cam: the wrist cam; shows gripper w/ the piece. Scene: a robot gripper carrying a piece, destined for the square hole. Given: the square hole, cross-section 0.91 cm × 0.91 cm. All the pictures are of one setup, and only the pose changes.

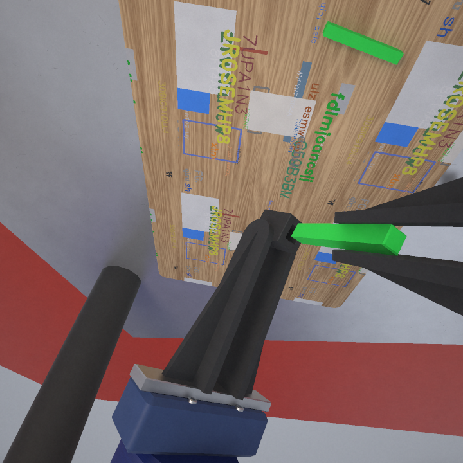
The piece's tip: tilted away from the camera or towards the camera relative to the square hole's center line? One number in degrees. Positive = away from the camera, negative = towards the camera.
17

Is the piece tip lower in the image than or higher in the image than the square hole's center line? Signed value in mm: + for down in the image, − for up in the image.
-1

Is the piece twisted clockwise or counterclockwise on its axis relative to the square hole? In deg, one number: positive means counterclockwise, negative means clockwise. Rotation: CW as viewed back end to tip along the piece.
-1

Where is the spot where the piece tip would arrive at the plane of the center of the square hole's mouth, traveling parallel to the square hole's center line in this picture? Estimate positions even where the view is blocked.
(288, 231)

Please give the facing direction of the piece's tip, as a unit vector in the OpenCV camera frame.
[-0.31, -0.03, 0.95]

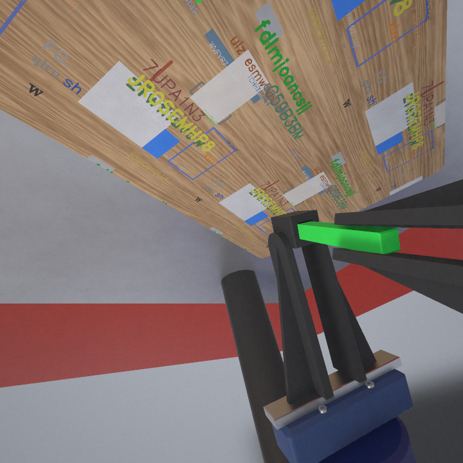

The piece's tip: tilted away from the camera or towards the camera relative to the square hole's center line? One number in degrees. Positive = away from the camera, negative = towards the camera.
5

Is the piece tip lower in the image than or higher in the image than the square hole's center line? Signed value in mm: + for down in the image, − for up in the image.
1

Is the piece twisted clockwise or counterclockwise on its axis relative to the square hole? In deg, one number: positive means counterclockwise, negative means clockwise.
-1

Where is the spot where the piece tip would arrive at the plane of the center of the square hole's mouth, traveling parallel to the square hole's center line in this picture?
(303, 230)

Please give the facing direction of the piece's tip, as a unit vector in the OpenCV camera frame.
[-0.23, -0.07, 0.97]

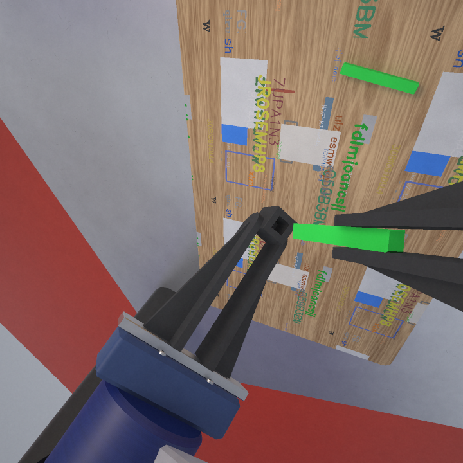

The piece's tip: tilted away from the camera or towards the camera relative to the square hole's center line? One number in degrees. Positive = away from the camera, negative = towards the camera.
-1

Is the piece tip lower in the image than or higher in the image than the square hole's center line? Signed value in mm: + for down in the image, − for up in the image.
3

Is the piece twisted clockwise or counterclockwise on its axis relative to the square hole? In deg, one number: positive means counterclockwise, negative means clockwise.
35

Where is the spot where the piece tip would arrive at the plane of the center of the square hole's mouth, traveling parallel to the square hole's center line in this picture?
(276, 229)

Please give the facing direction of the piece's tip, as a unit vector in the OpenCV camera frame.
[-0.33, -0.06, 0.94]

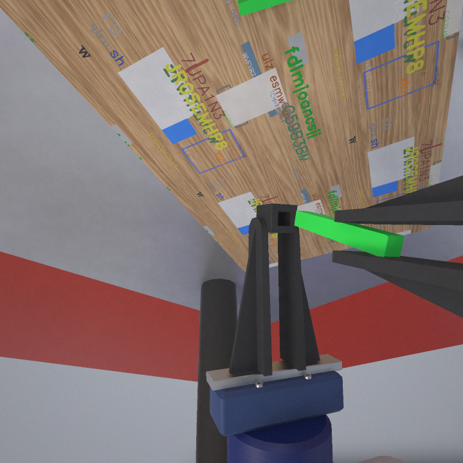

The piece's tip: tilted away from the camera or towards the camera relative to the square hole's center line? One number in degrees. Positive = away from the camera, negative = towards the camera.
1

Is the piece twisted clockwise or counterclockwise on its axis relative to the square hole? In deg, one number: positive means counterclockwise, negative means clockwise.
-1

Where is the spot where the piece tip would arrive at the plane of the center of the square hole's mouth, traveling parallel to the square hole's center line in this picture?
(280, 218)

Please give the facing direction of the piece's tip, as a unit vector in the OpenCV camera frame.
[-0.30, -0.20, 0.93]

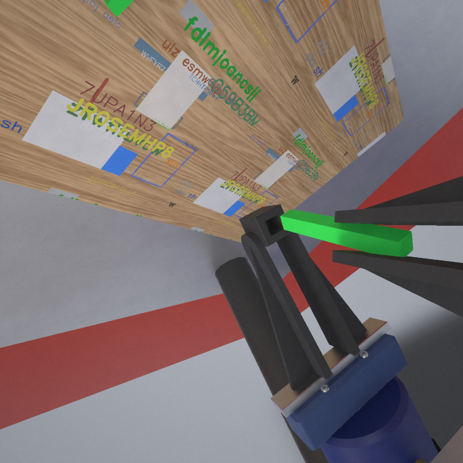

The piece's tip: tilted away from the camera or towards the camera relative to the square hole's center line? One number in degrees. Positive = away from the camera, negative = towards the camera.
-12

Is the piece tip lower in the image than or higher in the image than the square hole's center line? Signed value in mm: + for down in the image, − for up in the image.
-3

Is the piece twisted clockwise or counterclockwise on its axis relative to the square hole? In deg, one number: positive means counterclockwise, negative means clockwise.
1

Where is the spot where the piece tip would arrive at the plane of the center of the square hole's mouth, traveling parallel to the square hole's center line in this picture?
(276, 219)

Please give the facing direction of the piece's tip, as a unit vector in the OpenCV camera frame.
[-0.53, -0.19, 0.82]

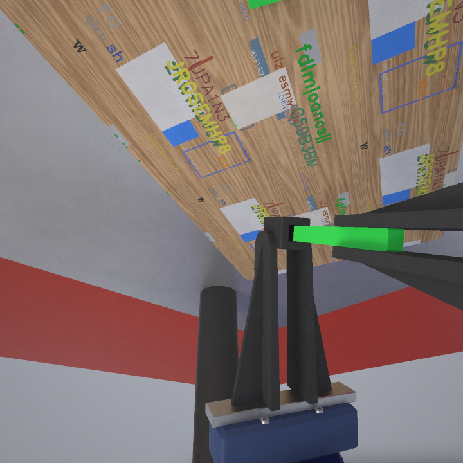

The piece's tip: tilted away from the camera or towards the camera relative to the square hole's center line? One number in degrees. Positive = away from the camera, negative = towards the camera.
0

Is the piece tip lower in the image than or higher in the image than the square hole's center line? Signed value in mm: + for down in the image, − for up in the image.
0

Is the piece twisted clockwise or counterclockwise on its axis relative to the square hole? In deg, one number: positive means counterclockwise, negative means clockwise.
0

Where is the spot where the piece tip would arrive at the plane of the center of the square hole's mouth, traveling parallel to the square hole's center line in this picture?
(295, 233)

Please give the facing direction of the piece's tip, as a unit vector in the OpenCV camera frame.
[-0.31, -0.03, 0.95]

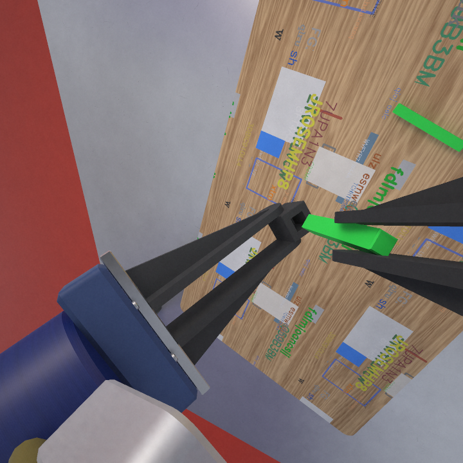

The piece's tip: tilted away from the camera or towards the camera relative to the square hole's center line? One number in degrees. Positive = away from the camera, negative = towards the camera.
10

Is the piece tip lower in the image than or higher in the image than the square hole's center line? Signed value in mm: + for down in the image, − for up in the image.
1

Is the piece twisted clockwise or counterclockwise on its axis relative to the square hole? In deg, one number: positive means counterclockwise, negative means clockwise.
30

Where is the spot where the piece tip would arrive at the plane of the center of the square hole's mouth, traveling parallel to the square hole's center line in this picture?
(298, 223)

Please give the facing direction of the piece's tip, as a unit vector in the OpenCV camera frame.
[-0.14, -0.14, 0.98]

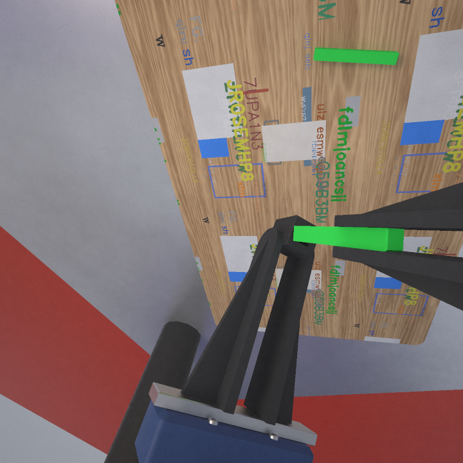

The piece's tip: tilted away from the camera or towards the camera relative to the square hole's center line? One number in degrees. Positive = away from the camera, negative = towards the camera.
3

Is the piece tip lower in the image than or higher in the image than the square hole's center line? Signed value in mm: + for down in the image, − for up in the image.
-2

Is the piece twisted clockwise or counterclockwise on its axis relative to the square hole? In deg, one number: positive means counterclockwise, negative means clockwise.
23

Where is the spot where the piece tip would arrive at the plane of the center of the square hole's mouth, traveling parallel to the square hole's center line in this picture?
(297, 233)

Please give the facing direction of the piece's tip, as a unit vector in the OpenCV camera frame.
[-0.31, -0.03, 0.95]
